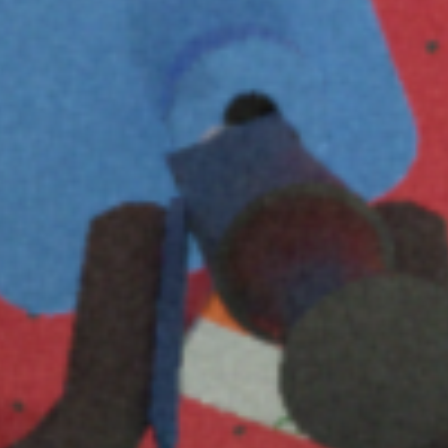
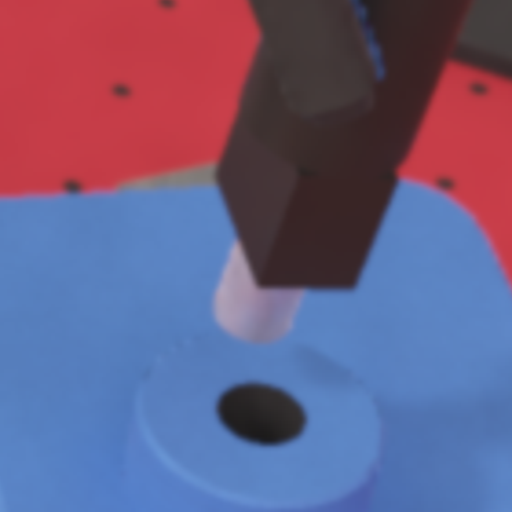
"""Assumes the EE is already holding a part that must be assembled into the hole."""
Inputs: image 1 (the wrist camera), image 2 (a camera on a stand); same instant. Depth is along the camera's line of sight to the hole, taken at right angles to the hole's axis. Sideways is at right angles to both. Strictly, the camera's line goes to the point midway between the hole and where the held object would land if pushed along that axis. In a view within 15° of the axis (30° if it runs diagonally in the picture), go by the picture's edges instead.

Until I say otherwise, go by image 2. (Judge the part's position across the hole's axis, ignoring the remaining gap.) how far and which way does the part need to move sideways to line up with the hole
2.1 mm right

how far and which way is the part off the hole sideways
2.1 mm left

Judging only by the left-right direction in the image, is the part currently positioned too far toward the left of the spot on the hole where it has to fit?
Yes

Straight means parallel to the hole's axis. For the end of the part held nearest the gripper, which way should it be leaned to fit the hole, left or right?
left

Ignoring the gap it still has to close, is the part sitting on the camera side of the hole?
No
